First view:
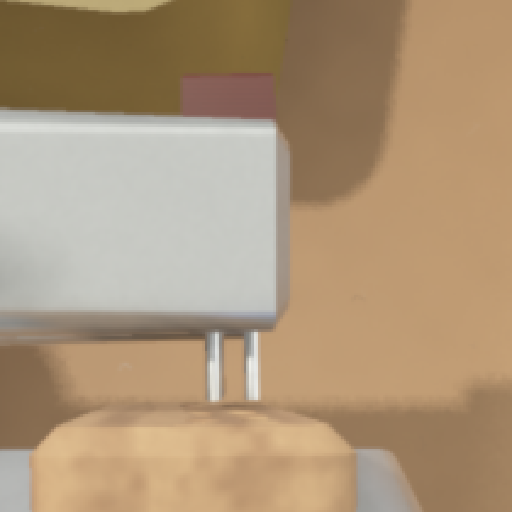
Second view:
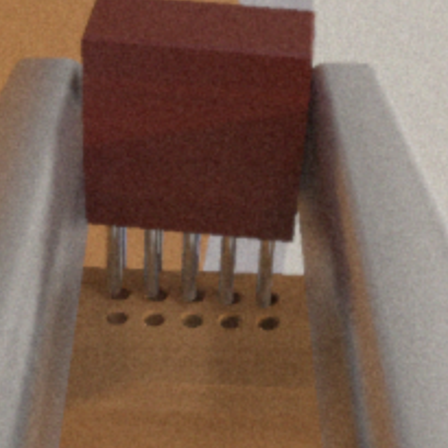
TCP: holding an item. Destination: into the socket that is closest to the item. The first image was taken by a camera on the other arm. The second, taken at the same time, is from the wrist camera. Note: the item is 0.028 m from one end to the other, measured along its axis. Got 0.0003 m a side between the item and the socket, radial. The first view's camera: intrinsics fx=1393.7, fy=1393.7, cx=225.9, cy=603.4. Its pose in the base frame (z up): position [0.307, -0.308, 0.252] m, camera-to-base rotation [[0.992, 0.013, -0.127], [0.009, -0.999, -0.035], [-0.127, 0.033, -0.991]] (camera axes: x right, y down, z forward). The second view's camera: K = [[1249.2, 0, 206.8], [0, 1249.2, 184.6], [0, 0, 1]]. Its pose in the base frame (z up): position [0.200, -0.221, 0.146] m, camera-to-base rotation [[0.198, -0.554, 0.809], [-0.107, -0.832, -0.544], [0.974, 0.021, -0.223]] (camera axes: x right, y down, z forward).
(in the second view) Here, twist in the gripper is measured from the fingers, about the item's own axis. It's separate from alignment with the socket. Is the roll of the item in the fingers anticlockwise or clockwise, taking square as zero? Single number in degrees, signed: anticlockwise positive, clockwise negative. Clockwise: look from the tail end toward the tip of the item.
-5
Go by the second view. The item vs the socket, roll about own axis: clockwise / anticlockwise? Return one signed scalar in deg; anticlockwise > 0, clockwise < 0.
-3
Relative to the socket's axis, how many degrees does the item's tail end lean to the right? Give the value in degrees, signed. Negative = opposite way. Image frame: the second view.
1
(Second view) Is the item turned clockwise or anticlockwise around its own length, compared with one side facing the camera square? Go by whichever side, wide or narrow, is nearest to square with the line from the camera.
clockwise
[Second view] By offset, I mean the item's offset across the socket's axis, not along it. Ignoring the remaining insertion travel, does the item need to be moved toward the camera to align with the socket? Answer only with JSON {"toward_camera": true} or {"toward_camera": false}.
{"toward_camera": true}
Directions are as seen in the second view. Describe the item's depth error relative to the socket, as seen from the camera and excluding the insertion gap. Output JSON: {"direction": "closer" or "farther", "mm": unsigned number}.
{"direction": "farther", "mm": 2.3}
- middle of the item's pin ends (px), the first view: (234, 396)
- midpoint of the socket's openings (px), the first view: (211, 406)
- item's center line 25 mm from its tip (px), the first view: (230, 123)
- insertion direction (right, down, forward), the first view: [0.01, 0.99, 0.16]
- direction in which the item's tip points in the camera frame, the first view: [0.02, 0.98, 0.19]
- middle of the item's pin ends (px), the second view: (189, 284)
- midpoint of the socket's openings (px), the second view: (192, 307)
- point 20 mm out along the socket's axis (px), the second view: (195, 125)
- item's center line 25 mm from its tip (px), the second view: (200, 52)
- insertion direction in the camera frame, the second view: [-0.02, 0.82, 0.57]
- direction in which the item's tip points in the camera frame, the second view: [-0.04, 0.82, 0.58]
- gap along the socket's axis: 0.9 mm
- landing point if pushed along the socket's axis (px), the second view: (189, 291)
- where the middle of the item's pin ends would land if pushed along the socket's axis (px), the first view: (234, 406)
